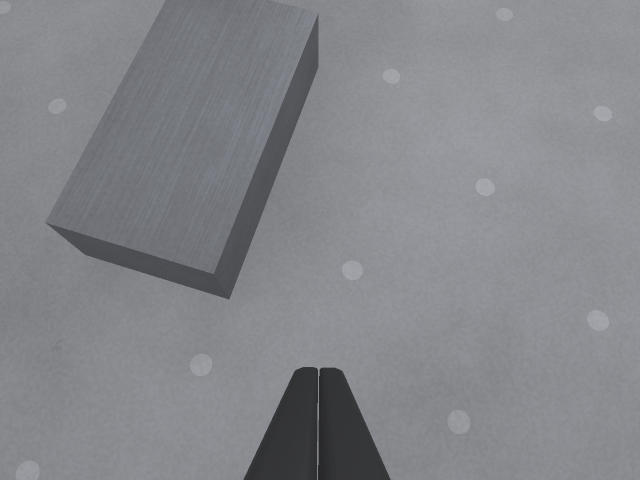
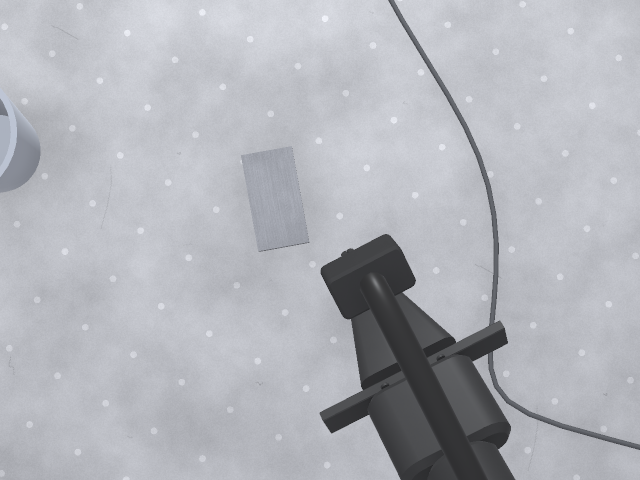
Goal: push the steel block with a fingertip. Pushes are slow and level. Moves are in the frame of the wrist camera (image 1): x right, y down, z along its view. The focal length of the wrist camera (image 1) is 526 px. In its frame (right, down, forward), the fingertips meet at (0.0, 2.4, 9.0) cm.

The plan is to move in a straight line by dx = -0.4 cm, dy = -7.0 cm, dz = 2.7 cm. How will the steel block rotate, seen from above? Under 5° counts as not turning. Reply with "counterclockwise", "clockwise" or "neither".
counterclockwise
